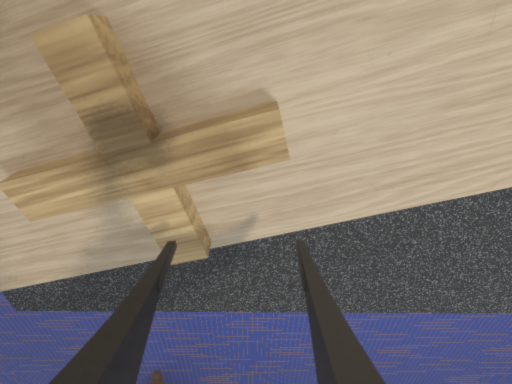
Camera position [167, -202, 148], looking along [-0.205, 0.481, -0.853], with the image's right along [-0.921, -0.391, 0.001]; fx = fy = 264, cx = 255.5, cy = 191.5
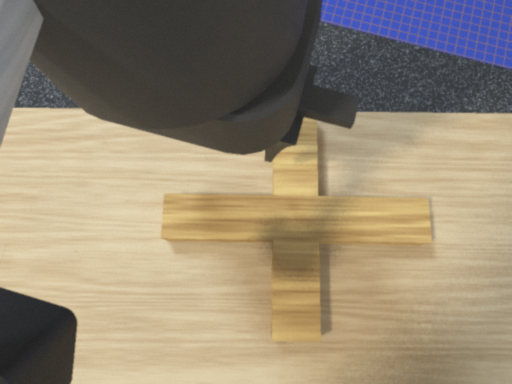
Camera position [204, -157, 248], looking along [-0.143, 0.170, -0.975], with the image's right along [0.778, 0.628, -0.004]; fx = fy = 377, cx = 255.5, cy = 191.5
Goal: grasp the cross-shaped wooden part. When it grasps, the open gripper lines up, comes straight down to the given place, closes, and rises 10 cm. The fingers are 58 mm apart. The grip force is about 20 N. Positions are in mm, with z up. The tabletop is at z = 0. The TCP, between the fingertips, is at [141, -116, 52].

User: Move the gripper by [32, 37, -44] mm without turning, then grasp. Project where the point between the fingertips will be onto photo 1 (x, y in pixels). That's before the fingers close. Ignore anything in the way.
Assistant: [176, 222]

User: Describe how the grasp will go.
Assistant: It's held firmly, and lifts cleanly.

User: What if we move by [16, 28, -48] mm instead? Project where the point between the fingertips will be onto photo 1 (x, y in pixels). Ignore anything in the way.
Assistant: [204, 215]
